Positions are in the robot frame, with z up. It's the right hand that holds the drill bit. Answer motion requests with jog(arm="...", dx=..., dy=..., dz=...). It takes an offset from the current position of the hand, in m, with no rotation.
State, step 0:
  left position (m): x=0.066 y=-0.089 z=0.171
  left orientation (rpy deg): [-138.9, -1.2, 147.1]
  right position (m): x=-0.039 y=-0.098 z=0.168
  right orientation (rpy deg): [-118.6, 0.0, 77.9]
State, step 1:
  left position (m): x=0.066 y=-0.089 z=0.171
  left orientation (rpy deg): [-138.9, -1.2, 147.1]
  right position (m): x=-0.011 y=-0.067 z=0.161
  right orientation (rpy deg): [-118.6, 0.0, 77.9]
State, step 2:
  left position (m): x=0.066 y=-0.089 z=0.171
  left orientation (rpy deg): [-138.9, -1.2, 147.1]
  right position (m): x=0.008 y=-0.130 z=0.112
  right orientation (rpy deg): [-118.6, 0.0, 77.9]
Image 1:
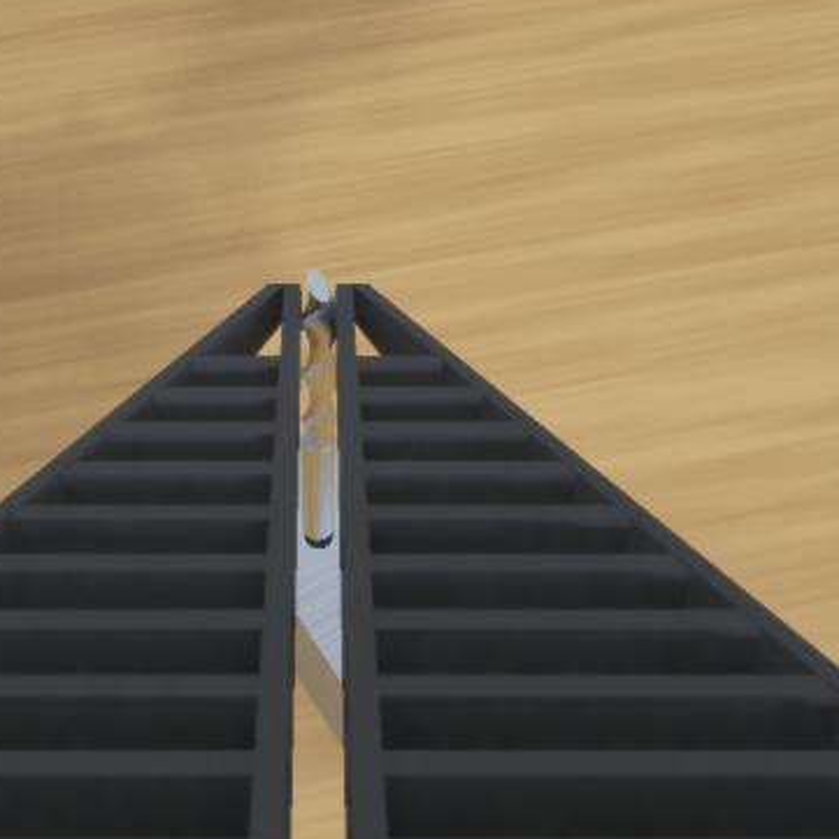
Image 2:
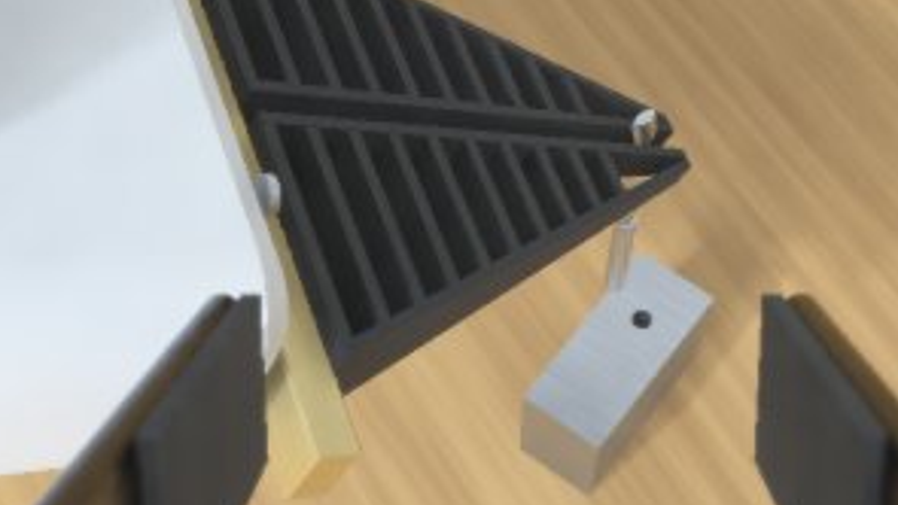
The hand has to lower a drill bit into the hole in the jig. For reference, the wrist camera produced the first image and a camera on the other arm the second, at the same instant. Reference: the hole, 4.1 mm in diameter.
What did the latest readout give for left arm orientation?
[-138.9, -1.2, 147.1]

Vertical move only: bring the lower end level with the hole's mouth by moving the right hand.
jog(arm="right", dx=0.000, dy=0.000, dz=-0.020)

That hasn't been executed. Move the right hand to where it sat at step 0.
jog(arm="right", dx=-0.047, dy=0.032, dz=0.056)

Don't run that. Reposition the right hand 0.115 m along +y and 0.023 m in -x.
jog(arm="right", dx=-0.023, dy=0.115, dz=0.000)
